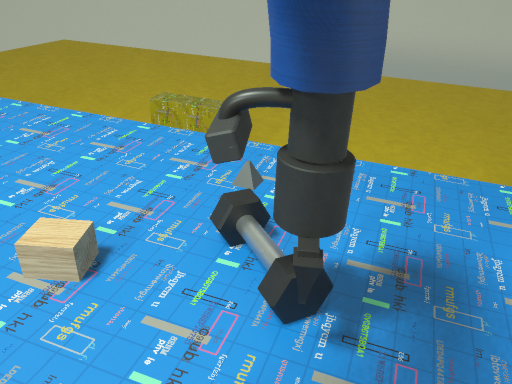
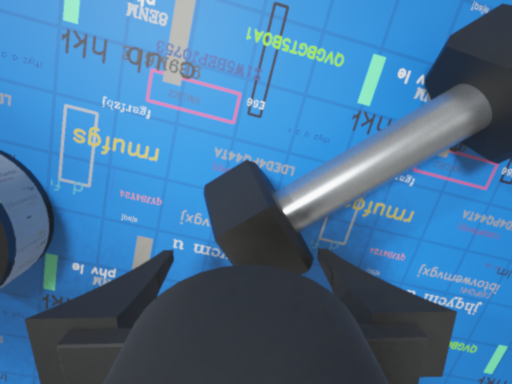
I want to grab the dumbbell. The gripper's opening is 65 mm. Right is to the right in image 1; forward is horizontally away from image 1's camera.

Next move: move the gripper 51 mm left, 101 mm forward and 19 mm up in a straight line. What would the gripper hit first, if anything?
The dumbbell
